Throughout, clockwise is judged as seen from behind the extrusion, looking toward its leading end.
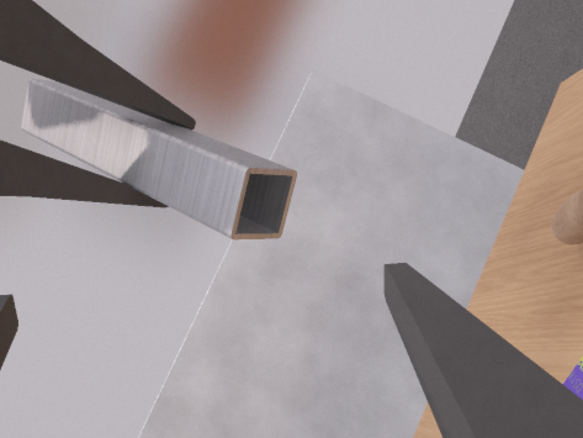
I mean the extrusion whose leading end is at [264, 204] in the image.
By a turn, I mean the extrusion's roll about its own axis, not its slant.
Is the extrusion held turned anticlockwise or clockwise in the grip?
Clockwise
